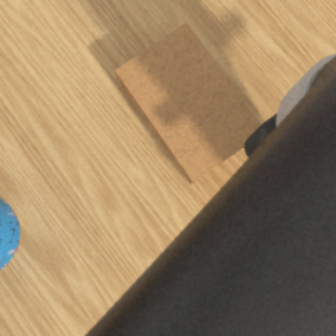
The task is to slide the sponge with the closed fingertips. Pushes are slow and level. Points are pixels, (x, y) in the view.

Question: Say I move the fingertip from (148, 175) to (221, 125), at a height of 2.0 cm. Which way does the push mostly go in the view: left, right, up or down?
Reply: right

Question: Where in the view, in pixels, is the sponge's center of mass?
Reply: (188, 104)

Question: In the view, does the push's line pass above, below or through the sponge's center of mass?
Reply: Below it

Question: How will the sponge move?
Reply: It slides, and turns counterclockwise by about 40° (seen from above).
